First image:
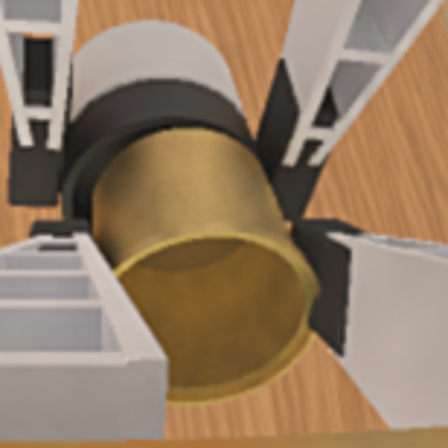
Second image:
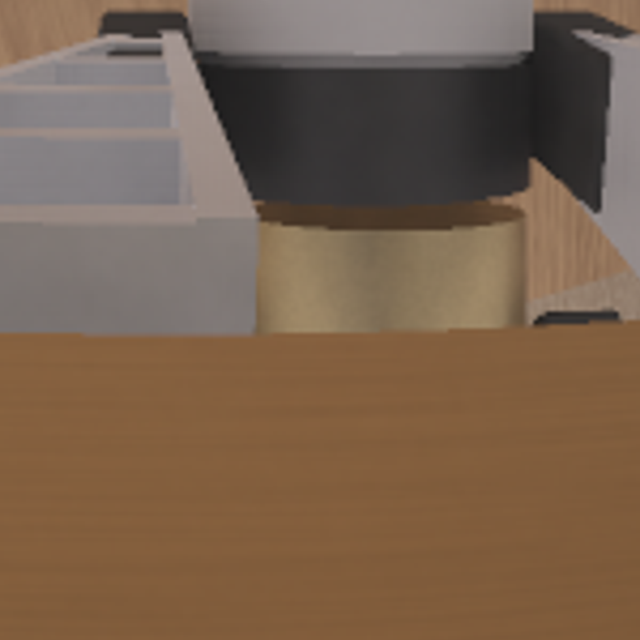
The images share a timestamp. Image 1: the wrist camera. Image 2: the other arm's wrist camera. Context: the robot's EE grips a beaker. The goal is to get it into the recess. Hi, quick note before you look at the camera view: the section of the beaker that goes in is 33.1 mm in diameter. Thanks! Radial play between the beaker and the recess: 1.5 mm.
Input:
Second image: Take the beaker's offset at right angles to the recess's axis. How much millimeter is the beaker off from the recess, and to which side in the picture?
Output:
3 mm to the right

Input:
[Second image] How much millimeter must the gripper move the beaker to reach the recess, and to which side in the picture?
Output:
3 mm to the left

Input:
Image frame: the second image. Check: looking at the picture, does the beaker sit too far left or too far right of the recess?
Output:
Too far right

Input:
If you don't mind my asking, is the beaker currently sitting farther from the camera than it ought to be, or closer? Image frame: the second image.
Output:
closer

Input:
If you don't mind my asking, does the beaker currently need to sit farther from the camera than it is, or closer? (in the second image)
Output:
farther

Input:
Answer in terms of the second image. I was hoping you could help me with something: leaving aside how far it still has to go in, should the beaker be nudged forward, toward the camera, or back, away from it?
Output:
back
